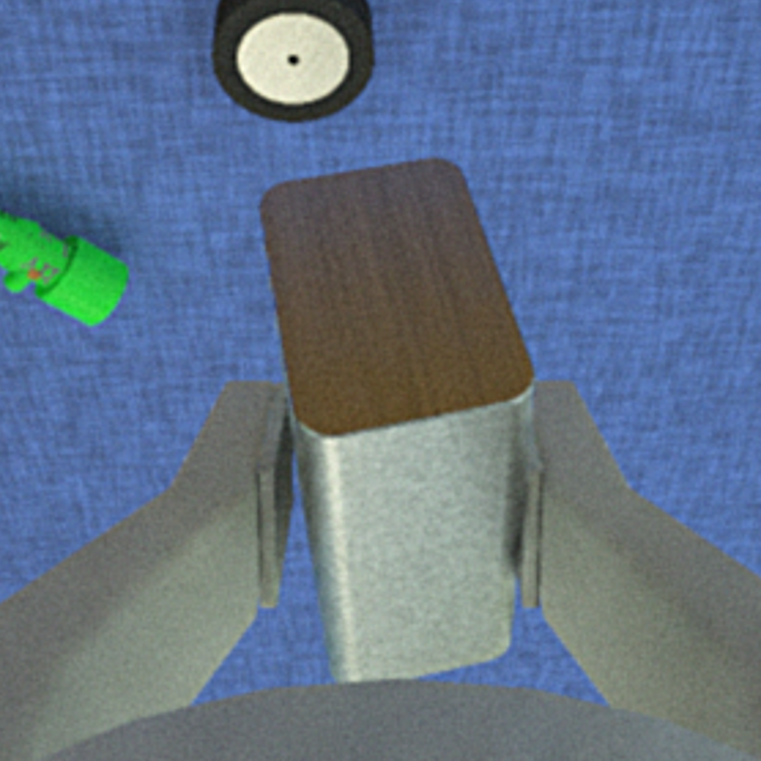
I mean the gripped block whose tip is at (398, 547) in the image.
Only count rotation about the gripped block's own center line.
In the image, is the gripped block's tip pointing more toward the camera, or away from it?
Away
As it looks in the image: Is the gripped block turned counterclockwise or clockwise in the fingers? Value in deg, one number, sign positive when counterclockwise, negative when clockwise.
12
